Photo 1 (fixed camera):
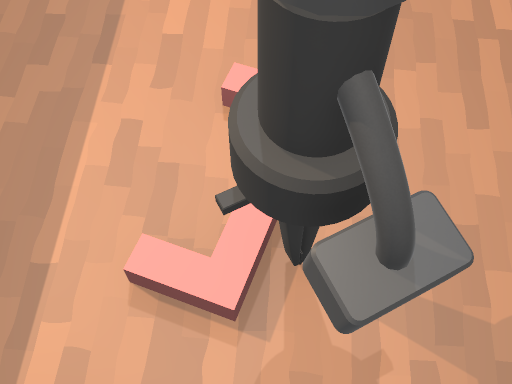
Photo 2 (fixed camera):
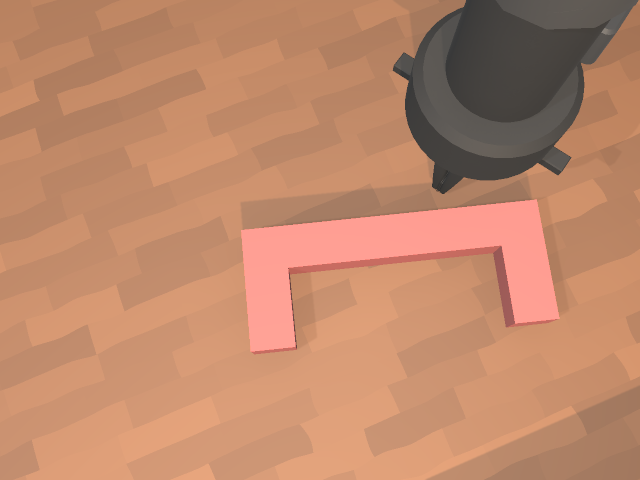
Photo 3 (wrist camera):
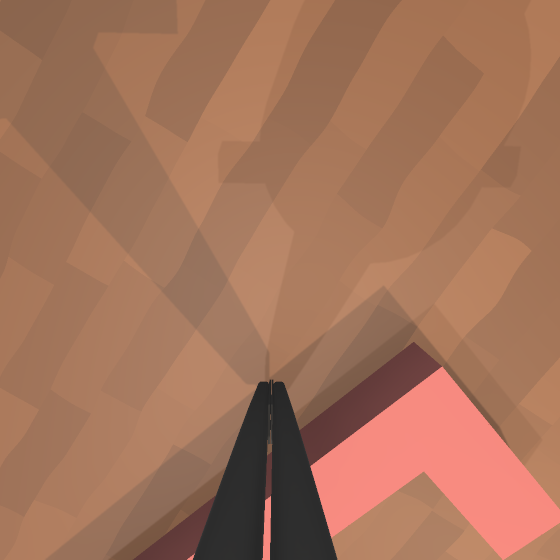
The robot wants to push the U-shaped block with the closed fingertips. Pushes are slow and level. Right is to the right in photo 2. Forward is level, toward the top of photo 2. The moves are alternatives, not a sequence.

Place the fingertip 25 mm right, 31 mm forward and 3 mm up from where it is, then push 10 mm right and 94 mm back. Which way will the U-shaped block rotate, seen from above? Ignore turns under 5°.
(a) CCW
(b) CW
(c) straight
b

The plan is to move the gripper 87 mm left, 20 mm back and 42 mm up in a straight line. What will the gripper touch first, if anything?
Nothing

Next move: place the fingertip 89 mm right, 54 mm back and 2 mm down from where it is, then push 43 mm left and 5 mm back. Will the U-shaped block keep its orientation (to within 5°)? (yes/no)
yes

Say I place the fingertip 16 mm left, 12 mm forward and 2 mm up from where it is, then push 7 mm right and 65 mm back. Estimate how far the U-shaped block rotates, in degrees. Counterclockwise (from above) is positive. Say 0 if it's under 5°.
-21

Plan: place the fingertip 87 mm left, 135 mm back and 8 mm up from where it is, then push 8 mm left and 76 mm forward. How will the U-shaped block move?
It slides, and turns clockwise by about 20° (seen from above).

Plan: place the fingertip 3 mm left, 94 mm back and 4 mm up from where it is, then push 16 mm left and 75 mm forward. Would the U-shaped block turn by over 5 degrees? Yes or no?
Yes

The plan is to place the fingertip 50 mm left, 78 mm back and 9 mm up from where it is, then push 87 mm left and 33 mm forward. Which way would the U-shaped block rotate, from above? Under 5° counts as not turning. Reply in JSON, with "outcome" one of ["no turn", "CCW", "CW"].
{"outcome": "CW"}

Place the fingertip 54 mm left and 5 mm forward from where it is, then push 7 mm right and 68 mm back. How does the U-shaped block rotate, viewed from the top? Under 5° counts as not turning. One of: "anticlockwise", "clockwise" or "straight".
anticlockwise

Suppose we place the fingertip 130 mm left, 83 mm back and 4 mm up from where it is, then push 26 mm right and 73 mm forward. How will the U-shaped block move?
It slides, and turns clockwise by about 15° (seen from above).

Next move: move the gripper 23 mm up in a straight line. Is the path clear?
Yes
